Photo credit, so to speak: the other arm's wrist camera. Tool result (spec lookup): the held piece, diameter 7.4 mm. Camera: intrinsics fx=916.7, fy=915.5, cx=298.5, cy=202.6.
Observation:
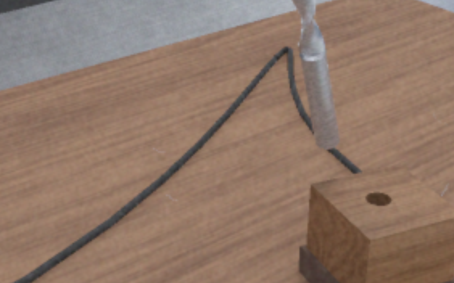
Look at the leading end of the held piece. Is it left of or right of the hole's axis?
left
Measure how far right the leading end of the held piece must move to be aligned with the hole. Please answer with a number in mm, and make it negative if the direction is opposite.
+16.4
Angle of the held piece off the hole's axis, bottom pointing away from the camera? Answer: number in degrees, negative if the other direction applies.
+14.0
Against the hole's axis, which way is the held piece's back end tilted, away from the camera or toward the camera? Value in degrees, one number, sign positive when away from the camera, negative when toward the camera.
-14.0
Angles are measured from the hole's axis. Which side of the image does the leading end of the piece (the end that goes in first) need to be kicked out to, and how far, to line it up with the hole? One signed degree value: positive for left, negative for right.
10.3°
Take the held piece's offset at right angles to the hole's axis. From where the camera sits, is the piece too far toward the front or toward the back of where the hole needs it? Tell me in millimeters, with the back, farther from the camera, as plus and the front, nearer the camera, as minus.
+13.6 mm
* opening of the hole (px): (378, 199)
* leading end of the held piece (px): (328, 143)
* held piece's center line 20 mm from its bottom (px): (318, 89)
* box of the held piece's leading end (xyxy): [318, 136, 337, 149]
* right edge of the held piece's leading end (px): (337, 142)
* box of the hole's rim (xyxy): [365, 192, 391, 205]
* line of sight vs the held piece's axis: 50.1°
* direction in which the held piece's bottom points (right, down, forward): [0.15, 0.71, 0.69]
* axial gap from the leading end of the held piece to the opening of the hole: 9.7 mm
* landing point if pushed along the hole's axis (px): (325, 171)
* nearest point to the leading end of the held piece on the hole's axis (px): (381, 169)
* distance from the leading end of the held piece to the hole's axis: 21.3 mm
